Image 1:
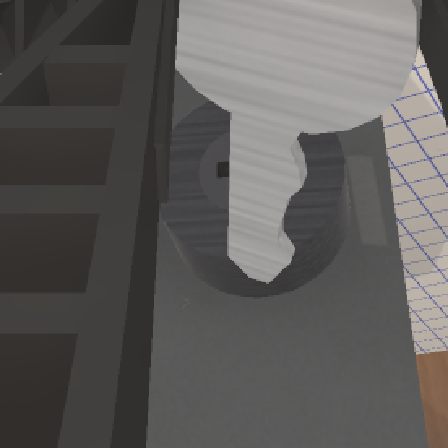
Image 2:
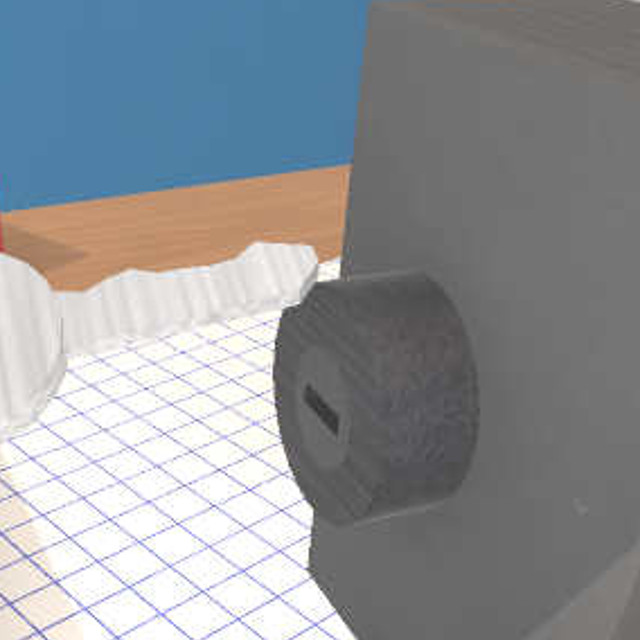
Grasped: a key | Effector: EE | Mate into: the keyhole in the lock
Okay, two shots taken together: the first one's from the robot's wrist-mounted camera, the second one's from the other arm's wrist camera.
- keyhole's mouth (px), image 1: (247, 168)
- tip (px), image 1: (261, 273)
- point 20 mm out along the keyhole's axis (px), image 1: (223, 87)
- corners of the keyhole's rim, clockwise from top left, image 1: (217, 162), (277, 158), (277, 173), (216, 177)
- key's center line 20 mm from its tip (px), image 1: (268, 170)
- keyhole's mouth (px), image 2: (321, 408)
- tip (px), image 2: (315, 261)
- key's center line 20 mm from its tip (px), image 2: (140, 304)
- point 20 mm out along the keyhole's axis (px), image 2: (165, 436)
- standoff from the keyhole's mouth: 0.15 cm
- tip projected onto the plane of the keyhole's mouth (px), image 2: (327, 260)
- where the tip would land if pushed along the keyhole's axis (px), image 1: (263, 278)

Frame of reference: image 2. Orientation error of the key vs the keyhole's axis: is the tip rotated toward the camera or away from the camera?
toward

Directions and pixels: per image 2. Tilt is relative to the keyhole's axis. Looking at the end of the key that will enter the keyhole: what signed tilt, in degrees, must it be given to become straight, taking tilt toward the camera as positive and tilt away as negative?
-14°

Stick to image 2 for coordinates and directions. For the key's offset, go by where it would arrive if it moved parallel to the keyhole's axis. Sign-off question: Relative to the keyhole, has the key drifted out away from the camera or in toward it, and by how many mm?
In toward the camera, 5.9 mm

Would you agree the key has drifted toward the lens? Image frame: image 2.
Yes

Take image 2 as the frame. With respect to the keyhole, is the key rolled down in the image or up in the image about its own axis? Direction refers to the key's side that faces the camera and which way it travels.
down

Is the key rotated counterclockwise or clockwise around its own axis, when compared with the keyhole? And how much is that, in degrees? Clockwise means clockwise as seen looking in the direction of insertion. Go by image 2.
19° clockwise
